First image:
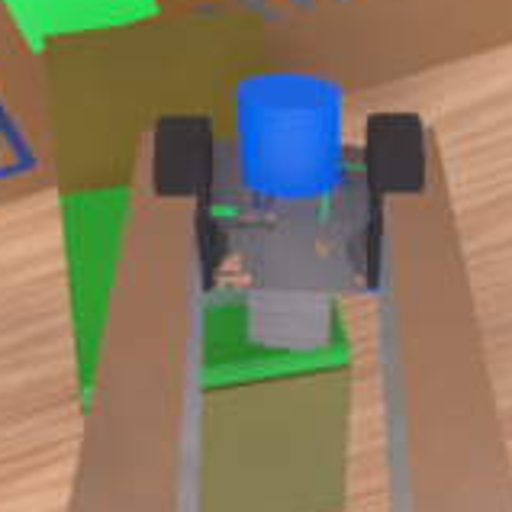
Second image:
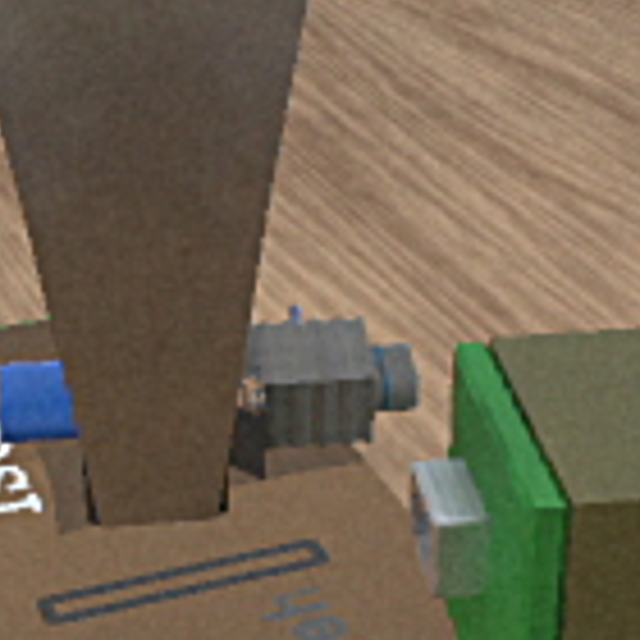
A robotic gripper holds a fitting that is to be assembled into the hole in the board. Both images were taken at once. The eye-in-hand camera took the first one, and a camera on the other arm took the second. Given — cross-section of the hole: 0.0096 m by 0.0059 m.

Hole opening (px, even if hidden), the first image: (224, 248)
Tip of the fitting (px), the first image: (291, 334)
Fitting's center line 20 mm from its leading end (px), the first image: (290, 241)
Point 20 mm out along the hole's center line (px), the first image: (217, 153)
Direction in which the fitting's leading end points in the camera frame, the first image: [-0.01, 0.65, 0.76]
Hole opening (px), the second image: (420, 529)
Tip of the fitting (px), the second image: (412, 376)
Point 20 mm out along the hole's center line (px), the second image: (246, 543)
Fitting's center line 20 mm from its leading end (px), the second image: (236, 388)
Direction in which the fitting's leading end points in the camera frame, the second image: [0.98, -0.07, 0.16]
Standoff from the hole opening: 0 mm
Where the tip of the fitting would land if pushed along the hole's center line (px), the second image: (413, 376)
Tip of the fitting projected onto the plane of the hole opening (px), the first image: (291, 335)
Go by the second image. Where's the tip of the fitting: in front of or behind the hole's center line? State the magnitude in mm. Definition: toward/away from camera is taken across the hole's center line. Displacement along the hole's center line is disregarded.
3 mm in front
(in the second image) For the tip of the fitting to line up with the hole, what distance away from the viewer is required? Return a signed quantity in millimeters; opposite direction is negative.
3
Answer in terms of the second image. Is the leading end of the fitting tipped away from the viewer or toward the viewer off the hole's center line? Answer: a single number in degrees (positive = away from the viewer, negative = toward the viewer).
0
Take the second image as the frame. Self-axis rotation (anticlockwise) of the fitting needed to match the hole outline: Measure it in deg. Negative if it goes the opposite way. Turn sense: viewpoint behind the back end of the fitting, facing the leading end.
15
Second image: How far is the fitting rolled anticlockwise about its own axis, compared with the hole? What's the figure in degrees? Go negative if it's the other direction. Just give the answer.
-15
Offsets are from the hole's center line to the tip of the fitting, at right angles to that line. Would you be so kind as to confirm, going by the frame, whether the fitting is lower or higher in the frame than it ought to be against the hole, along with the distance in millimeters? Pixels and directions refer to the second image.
Higher, 17 mm
